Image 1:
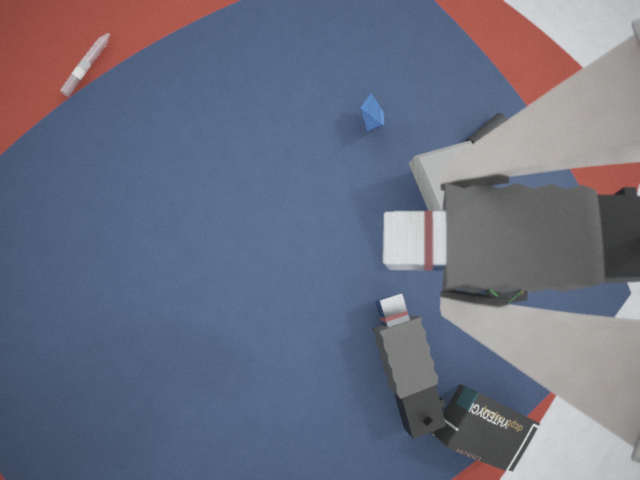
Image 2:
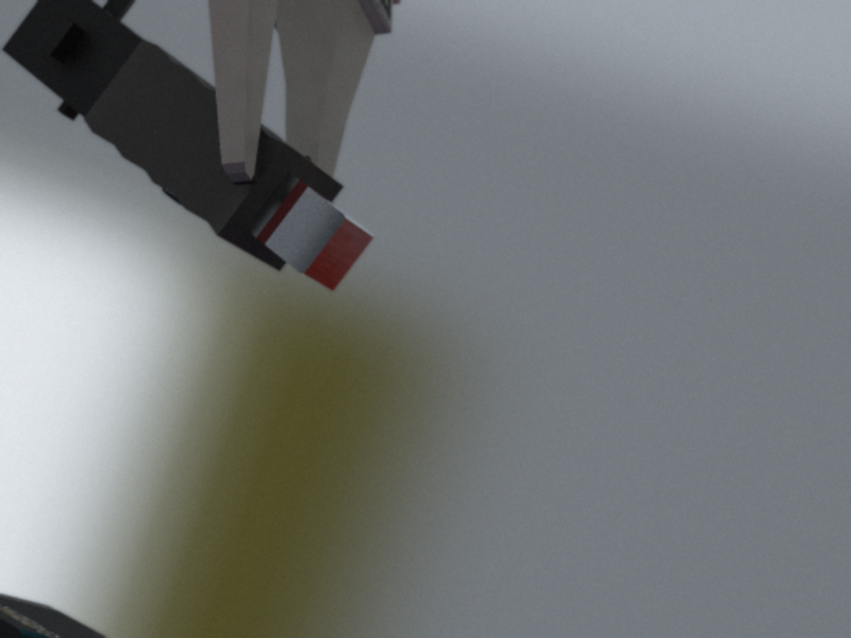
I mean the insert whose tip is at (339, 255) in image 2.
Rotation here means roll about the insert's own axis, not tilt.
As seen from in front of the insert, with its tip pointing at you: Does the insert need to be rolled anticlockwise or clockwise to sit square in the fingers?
Clockwise
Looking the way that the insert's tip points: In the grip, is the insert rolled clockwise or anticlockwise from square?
Clockwise
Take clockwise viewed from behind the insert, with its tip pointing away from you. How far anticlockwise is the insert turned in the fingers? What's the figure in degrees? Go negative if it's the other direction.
-11
